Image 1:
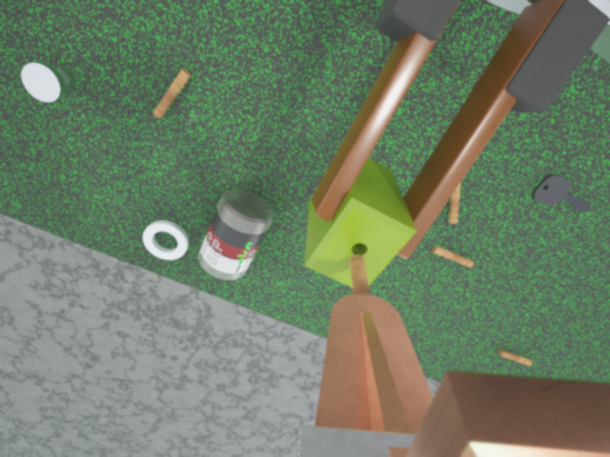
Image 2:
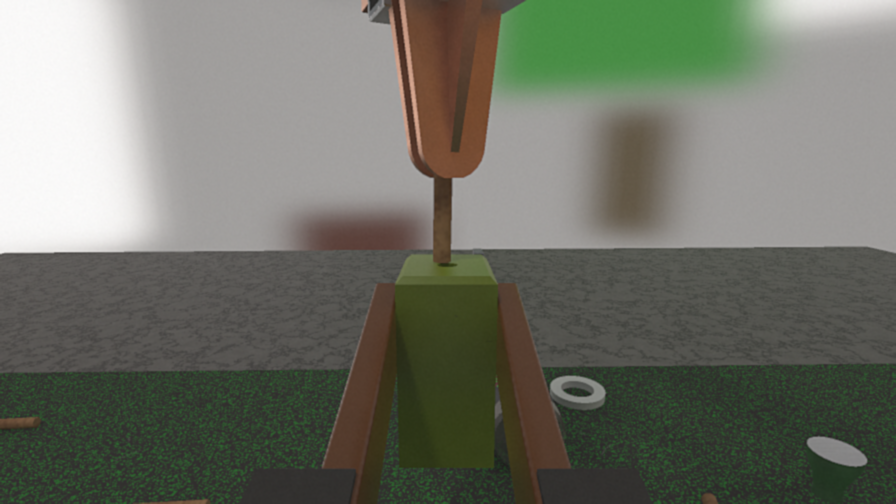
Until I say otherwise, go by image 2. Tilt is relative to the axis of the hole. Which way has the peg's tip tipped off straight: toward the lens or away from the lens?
Away from the lens, by 2°.
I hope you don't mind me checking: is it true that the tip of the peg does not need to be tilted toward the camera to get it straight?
No
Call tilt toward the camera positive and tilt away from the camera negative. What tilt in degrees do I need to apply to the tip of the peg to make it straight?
+2°
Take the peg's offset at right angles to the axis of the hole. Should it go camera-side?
Yes.
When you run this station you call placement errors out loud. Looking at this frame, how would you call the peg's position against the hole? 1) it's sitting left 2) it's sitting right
1
